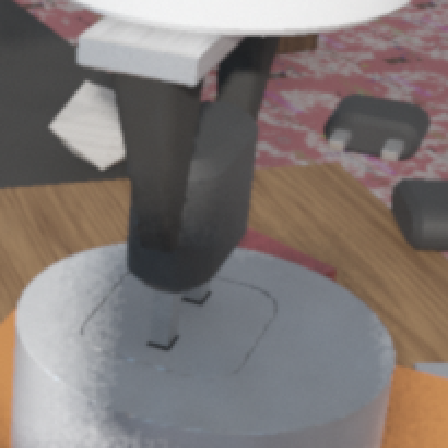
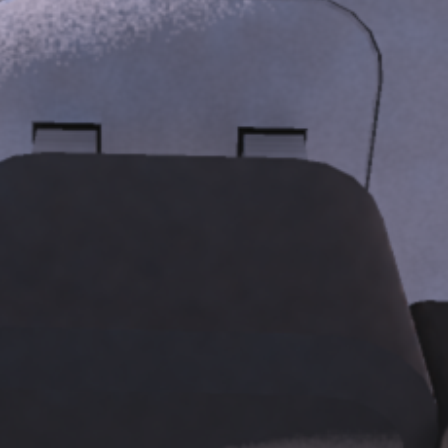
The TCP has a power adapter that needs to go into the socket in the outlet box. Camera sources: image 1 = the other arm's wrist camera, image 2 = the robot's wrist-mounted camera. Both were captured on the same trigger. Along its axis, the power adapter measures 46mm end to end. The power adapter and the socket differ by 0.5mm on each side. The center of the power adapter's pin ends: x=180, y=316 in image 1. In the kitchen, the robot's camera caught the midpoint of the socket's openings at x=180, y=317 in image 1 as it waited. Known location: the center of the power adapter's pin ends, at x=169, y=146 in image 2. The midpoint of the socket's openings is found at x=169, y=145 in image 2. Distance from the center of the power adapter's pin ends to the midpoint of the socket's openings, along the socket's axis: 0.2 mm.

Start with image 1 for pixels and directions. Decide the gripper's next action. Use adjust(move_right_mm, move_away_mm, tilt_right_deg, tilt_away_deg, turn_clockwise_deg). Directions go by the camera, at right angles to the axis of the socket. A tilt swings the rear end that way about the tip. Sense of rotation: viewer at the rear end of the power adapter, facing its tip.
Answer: adjust(0.0, -0.1, 0, 0, 0)
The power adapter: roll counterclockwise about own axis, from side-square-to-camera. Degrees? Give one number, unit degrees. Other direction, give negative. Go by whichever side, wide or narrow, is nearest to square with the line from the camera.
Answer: -16
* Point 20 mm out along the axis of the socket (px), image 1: x=188, y=238
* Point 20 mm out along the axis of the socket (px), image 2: x=166, y=252
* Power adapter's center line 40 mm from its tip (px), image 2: x=163, y=404
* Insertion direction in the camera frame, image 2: [0.01, -0.50, 0.87]
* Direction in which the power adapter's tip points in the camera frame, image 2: [0.01, -0.50, 0.87]
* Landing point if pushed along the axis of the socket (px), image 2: x=169, y=146
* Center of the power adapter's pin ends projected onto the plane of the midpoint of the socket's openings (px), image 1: x=180, y=317
